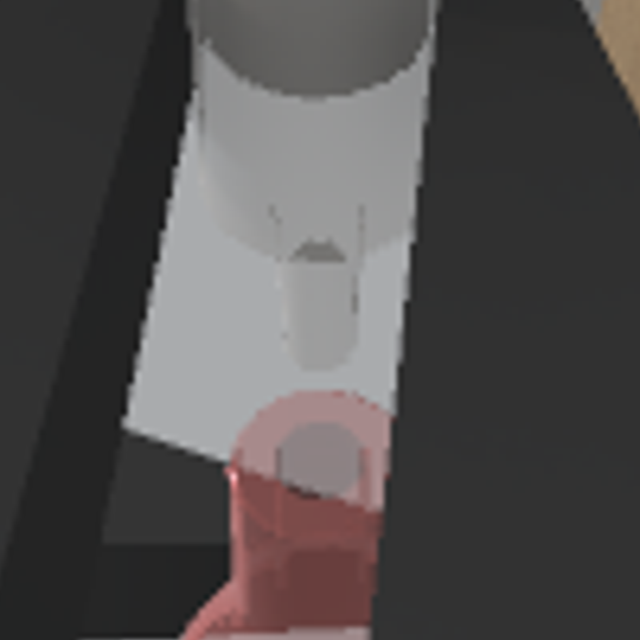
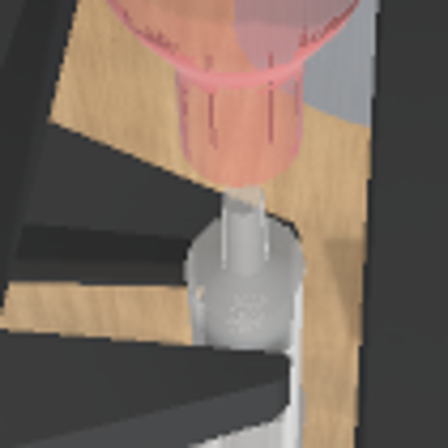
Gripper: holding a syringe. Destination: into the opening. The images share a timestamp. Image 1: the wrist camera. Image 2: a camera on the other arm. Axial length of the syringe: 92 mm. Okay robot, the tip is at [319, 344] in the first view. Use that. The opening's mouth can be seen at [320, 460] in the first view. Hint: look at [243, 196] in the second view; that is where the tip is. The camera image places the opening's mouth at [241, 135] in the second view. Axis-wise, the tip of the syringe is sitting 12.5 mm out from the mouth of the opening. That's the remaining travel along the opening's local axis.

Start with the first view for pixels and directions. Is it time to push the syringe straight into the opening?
Yes. It's lined up and straight, so guide it straight in.
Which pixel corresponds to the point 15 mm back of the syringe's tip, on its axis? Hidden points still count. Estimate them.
[318, 186]
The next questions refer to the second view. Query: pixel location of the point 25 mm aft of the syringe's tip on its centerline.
[246, 299]
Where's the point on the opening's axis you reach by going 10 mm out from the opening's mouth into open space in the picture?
[243, 185]
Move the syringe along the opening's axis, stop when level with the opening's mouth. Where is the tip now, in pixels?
[241, 135]
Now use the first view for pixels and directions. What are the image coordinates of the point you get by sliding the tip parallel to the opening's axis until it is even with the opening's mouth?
[320, 460]
